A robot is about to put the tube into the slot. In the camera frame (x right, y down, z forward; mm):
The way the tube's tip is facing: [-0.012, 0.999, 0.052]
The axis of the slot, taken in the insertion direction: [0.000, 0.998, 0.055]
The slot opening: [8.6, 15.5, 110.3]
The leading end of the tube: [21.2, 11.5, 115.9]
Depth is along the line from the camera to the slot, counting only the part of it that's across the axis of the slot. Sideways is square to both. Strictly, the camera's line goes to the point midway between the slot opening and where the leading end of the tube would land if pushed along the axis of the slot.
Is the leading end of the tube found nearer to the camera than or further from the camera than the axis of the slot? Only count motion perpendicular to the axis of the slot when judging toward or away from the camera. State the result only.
Further

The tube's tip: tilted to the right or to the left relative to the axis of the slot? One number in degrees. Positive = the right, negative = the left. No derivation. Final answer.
-1

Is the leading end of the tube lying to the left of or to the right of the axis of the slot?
Right
